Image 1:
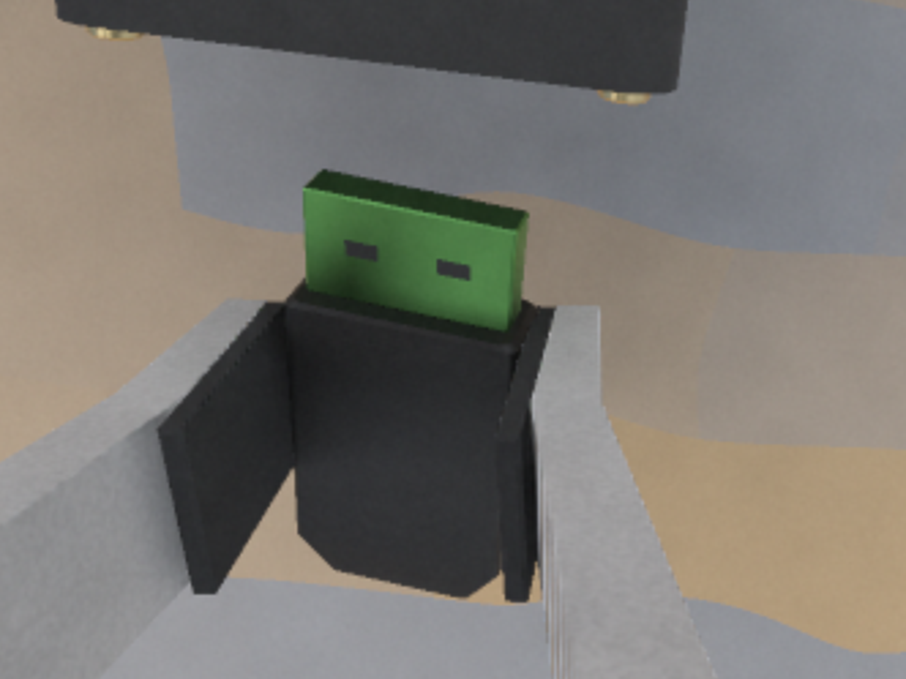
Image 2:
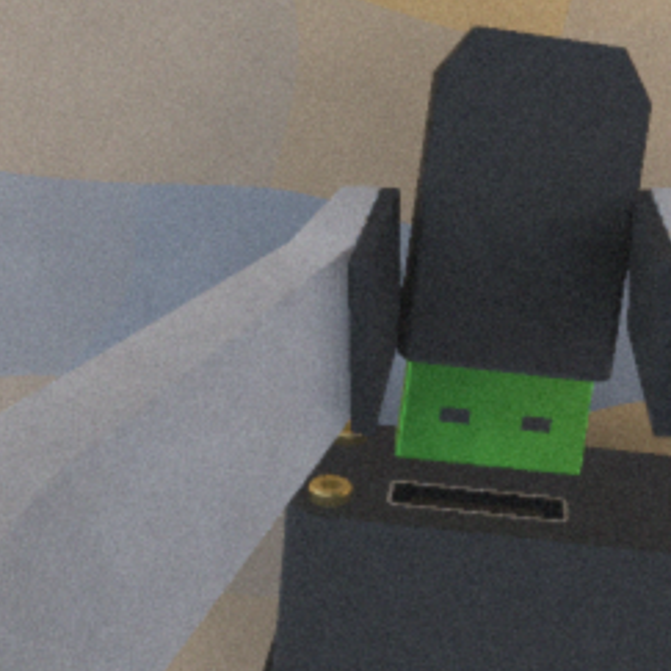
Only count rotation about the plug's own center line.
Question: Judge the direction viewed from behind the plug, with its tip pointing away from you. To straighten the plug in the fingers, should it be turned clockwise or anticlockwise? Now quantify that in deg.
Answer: 8 degrees clockwise
